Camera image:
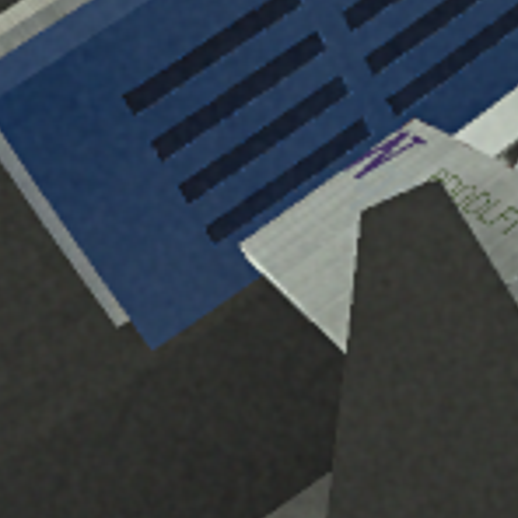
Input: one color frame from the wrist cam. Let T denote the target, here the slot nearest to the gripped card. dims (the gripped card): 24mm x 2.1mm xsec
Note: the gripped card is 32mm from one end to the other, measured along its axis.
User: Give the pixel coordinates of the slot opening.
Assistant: (266, 139)
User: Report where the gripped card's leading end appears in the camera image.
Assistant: (332, 187)
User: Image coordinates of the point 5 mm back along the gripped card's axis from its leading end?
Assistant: (353, 202)
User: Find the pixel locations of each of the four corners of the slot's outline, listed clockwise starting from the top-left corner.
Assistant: (178, 186), (341, 74), (350, 93), (189, 204)
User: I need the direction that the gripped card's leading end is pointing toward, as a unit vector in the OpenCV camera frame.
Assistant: [-0.37, -0.15, 0.91]
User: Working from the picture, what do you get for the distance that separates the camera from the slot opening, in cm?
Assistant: 13.6 cm
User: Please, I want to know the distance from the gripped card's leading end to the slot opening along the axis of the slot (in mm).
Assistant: 18.8
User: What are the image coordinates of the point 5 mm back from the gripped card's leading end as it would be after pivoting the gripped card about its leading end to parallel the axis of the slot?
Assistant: (352, 201)
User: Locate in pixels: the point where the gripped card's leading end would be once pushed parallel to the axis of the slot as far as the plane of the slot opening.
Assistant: (266, 139)
